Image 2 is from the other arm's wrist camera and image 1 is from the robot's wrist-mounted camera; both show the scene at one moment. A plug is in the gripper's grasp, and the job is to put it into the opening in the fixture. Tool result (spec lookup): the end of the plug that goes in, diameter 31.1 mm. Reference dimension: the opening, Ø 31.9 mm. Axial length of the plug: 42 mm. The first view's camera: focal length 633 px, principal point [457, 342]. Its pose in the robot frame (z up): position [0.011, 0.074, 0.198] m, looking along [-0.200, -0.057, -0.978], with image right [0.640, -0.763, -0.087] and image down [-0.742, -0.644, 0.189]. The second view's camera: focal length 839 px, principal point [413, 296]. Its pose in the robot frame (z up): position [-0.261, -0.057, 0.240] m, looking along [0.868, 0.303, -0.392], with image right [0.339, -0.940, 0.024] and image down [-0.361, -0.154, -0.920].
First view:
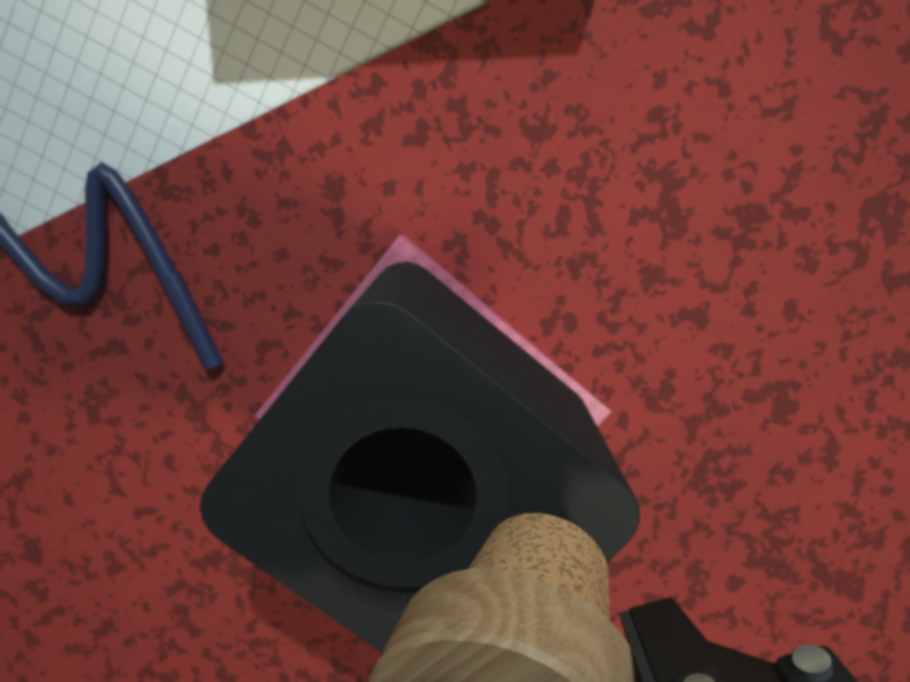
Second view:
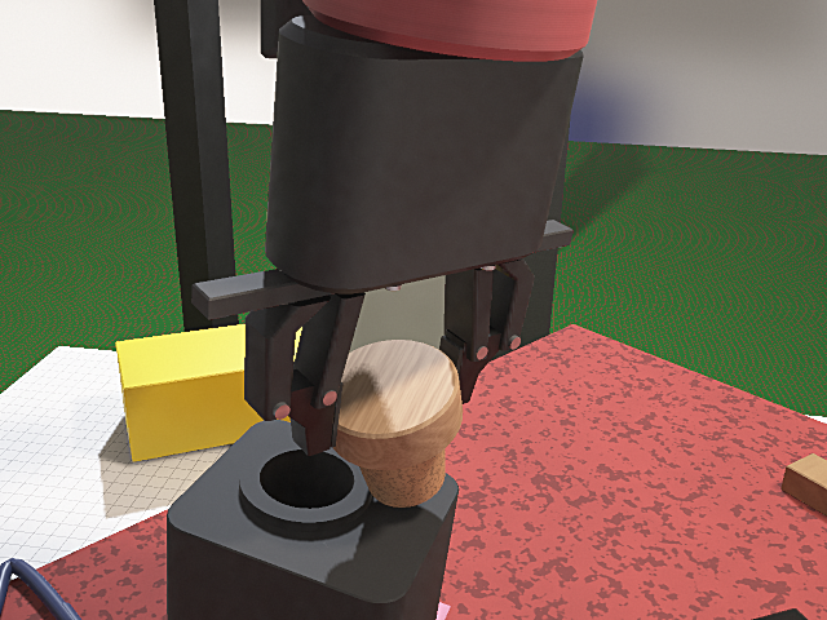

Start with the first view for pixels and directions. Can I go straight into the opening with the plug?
No. Tilt the plug's rear end 18 deg right and 6 deg closer to the camera, pivoting on its leading end. Shift the plug 29.9 mm left and 13.8 mm closer to the camera. Then push it straight in.
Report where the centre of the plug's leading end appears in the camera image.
[544, 566]
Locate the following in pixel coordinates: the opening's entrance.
[402, 496]
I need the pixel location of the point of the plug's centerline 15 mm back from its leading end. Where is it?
[530, 618]
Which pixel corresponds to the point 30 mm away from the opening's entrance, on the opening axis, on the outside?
[386, 582]
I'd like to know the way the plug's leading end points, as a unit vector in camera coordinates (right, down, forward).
[0.31, -0.35, 0.89]
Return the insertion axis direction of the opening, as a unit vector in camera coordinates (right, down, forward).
[0.01, -0.25, 0.97]
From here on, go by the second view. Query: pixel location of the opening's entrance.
[307, 477]
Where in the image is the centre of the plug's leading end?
[406, 475]
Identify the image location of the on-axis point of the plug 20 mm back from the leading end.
[397, 434]
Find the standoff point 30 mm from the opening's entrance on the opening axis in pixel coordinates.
[313, 402]
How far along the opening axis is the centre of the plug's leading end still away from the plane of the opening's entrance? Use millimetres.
6.1 mm
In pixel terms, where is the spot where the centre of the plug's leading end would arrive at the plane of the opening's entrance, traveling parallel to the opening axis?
[403, 490]
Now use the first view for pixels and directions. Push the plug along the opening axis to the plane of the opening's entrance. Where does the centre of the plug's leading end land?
[541, 549]
